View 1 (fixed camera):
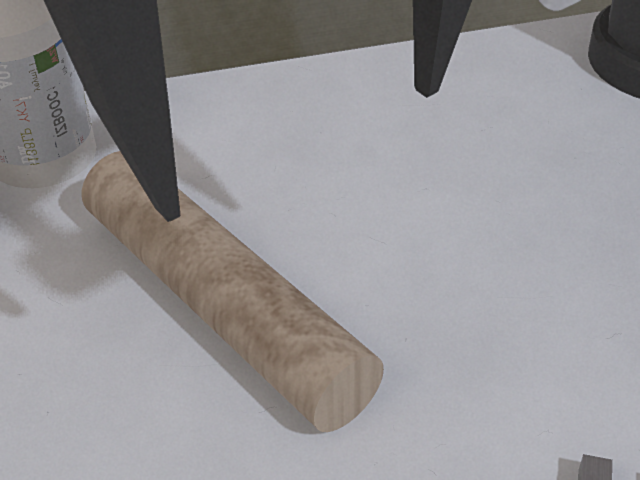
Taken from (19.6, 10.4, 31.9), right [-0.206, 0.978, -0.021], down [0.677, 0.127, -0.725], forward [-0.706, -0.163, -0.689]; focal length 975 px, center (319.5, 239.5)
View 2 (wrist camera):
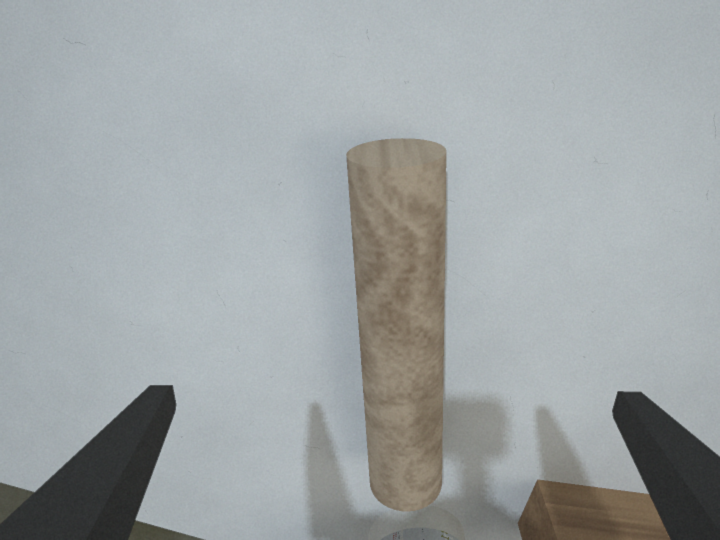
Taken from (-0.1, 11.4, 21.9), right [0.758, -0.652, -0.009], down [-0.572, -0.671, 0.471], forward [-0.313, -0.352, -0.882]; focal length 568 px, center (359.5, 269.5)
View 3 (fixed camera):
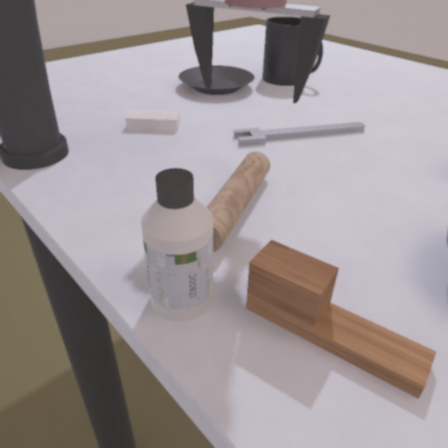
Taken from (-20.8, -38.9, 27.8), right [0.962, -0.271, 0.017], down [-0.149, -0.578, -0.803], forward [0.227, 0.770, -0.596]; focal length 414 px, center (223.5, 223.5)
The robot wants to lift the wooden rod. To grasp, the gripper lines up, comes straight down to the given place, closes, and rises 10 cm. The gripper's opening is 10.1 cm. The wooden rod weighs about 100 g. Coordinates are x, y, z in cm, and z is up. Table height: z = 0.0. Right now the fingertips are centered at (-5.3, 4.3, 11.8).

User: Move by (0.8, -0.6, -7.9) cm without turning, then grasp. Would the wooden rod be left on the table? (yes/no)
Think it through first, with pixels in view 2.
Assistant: Open fingertips: (268, 245) and (555, 249)
Their height above the table: 3.9 cm
Way in: clear.
Between the pads: nothing. They close 0.3 cm short of it.
Answer: yes

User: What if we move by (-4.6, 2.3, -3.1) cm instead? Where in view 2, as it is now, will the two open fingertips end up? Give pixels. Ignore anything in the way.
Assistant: (42, 355) and (391, 360)

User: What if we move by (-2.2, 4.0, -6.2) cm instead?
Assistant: (89, 220) and (412, 225)
